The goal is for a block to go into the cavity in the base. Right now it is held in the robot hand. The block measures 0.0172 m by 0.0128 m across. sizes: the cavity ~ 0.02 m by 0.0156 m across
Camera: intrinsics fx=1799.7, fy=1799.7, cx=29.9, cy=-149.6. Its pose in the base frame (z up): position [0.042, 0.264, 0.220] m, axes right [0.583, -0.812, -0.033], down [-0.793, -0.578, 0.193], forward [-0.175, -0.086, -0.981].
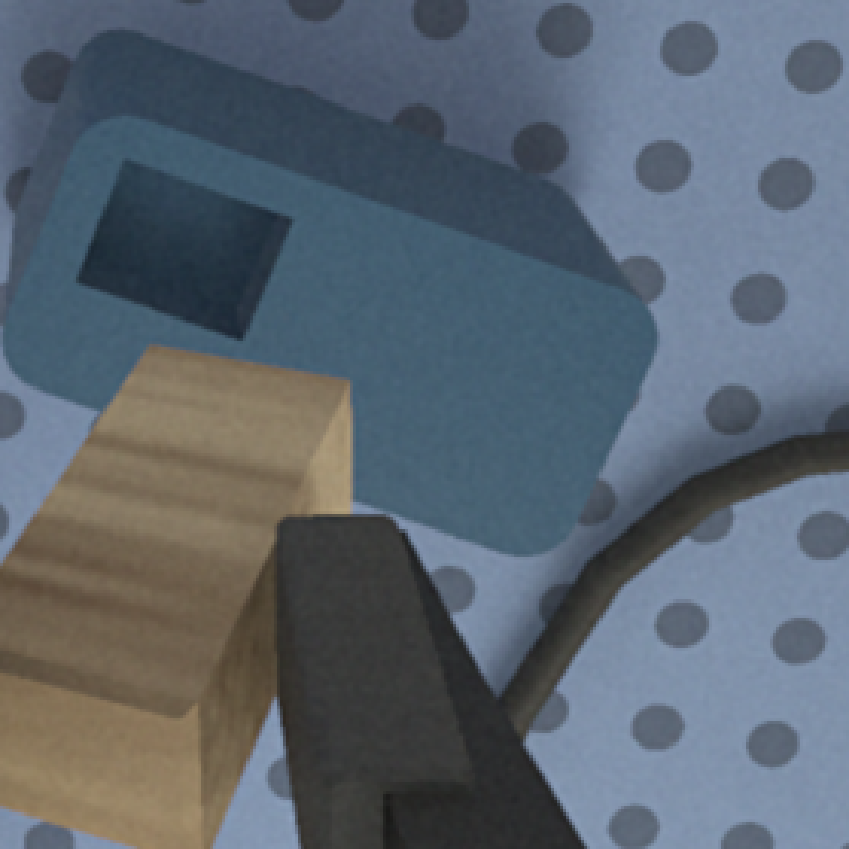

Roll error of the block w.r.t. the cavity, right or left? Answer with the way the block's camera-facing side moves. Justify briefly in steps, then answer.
Across its tip, its midline runs from [167, 406] to [342, 441]
Matched to the cavity, that would run from [172, 378] to [336, 470]
So it's rolled about 22° left
So: Left
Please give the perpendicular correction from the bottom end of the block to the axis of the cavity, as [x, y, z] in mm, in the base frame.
[-6.3, -0.5, 0.0]
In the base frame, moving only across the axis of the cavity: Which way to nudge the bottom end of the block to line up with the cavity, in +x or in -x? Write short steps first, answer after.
Move right ≈ -4.1 mm, along [0.70, -0.71, 0.00]
Move away from the camera ≈ 4.8 mm, along [-0.71, -0.70, 0.00]
x: -4.1 × 0.7 + 4.8 × -0.71 = -6.3 mm
So: -x
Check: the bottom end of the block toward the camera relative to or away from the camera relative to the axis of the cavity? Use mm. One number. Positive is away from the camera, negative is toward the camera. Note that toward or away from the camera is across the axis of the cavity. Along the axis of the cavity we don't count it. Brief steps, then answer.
Tip at [253, 423], cavity at [184, 250]
Gap along the axis ≈ 47.6 mm
Pushed straight in, it lands at [214, 205]
Its miss has a component of 40.9 px toward the camera
Scale that way ≈ 8.52 px/mm
Offset = 40.9 / 8.52 = 4.8 mm
So: -4.8
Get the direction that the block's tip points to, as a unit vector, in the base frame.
[0.29, -0.25, -0.92]
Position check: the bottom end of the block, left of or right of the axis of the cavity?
Right
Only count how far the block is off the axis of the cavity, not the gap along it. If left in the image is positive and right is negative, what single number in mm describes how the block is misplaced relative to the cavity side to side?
-4.1 mm
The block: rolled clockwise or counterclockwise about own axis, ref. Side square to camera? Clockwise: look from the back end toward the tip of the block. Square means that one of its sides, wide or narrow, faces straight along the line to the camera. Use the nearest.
Counterclockwise
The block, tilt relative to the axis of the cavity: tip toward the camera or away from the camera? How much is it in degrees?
Toward, 2 degrees
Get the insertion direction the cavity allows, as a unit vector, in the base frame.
[0.00, 0.00, -1.00]
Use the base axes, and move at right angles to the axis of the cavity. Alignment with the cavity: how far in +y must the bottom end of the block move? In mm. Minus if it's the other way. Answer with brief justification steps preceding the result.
Move right ≈ -4.1 mm, along [0.70, -0.71, 0.00]
Move away from the camera ≈ 4.8 mm, along [-0.71, -0.70, 0.00]
y: -4.1 × -0.71 + 4.8 × -0.7 = -0.4 mm
So: -0.4
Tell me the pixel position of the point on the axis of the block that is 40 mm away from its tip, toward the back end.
[70, 759]
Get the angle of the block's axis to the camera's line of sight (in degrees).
37 degrees
